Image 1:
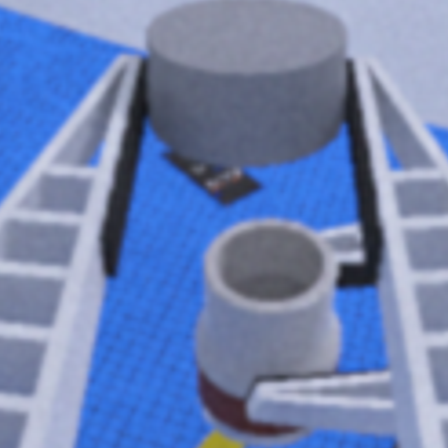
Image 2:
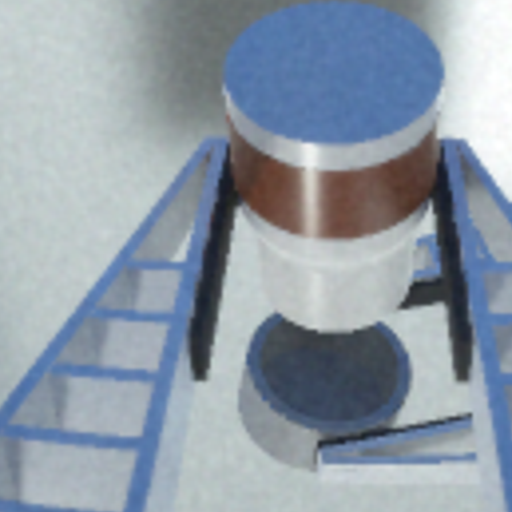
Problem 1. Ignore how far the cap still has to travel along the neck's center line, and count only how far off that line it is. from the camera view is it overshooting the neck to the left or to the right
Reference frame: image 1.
to the left
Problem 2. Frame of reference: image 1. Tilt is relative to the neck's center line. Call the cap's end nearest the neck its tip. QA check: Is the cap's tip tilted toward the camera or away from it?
The tip is tilted 11° toward the camera.
